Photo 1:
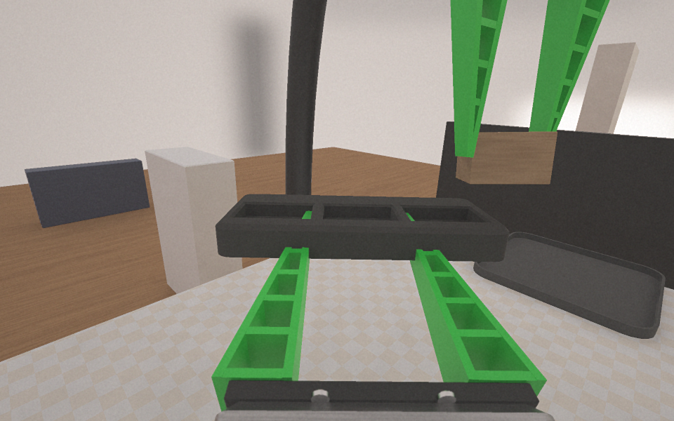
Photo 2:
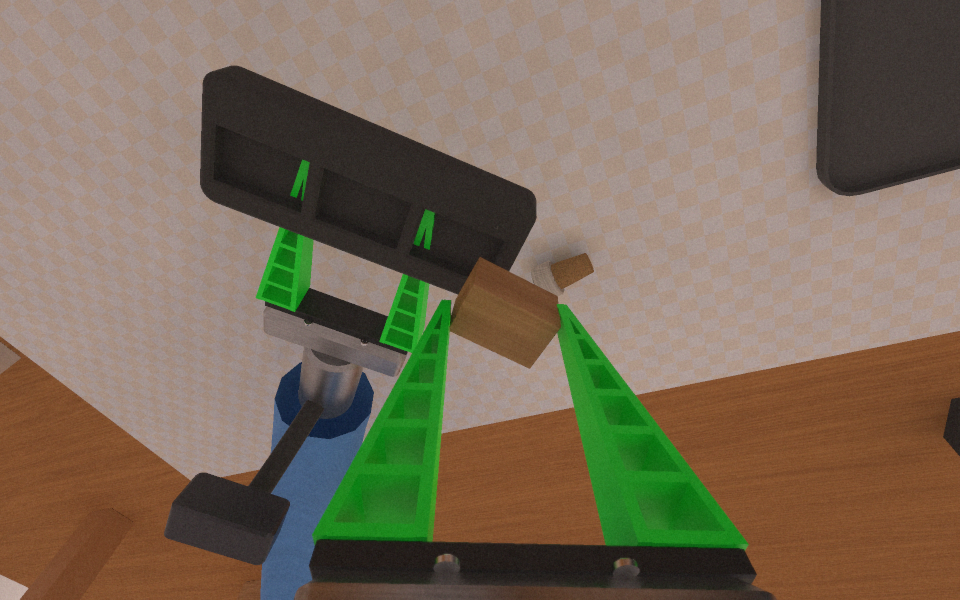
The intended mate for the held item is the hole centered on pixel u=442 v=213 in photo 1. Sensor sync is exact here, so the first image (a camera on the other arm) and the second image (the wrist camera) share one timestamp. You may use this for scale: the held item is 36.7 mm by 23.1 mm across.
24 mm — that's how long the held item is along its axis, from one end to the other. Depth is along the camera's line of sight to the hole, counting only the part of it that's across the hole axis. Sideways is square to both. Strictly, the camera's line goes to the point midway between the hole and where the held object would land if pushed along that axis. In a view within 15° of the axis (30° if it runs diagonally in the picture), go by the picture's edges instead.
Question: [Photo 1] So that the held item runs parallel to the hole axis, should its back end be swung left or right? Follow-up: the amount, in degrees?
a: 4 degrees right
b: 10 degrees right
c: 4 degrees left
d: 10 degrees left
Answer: a
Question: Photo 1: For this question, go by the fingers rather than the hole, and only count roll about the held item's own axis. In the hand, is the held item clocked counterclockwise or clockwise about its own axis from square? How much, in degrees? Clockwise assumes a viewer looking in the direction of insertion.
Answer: clockwise, 24 degrees
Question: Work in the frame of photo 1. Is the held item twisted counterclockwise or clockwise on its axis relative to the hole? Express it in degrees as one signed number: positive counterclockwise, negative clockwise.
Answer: -5
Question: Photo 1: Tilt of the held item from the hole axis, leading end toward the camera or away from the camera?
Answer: toward
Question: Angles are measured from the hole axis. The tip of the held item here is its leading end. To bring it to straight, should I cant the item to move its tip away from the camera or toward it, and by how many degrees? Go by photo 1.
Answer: Tip away from the camera, 3°
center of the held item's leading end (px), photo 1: [499, 180]
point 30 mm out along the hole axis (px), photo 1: [450, 156]
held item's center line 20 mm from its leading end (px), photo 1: [503, 140]
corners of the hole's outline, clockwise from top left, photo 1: [402, 205], [468, 206], [488, 221], [412, 220]
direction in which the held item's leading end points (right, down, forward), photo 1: [0.01, 0.97, 0.23]
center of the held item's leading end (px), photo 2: [505, 297]
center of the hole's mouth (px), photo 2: [456, 249]
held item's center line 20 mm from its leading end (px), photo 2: [503, 323]
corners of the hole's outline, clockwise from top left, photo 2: [424, 210], [506, 243], [485, 285], [408, 255]
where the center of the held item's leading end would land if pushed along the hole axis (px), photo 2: [507, 274]
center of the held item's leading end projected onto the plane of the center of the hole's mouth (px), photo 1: [492, 215]
